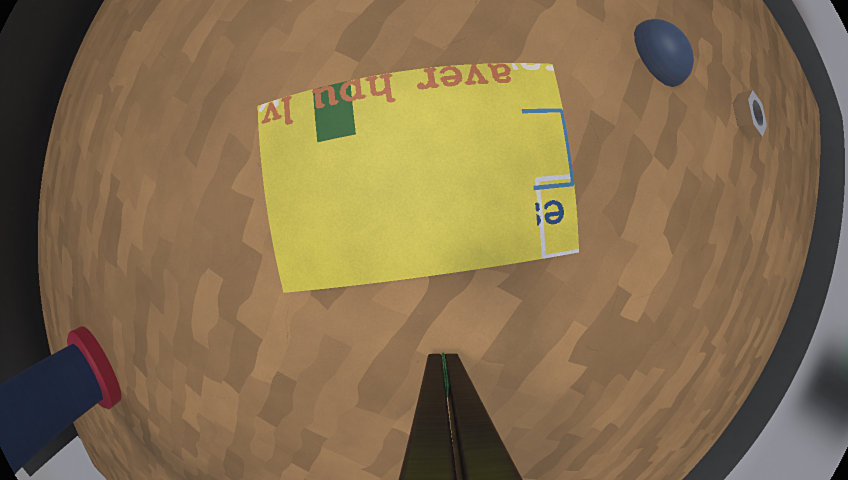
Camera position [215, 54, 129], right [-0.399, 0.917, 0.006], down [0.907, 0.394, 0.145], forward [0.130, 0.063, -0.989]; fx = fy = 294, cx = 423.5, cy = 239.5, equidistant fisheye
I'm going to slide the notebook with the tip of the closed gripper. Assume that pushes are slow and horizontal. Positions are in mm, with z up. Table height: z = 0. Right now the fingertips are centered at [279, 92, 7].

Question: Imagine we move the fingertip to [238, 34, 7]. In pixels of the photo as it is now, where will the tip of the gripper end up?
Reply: [357, 229]

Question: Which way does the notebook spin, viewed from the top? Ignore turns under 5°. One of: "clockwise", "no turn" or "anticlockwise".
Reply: clockwise

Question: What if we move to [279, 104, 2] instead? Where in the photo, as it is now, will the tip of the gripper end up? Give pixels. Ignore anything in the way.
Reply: [463, 359]

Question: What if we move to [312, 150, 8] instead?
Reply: [509, 430]
